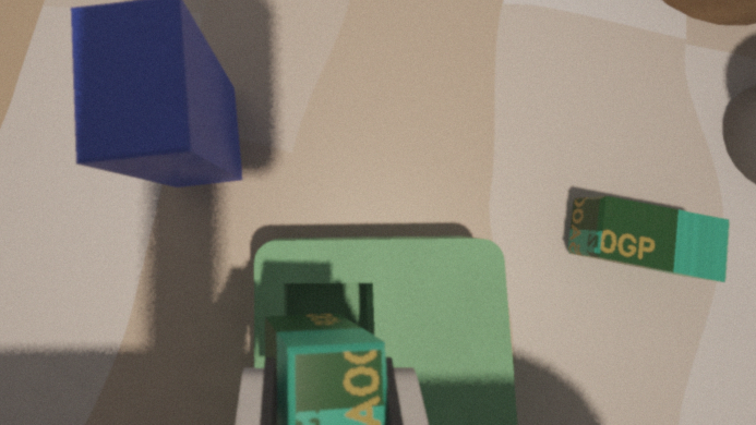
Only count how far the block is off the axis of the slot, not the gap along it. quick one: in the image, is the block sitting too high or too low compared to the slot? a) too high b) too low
b
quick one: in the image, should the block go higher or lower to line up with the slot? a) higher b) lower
a
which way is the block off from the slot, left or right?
left
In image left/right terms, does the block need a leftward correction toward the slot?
No
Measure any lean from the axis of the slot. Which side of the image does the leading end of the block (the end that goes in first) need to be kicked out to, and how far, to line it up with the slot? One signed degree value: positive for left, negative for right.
-12°
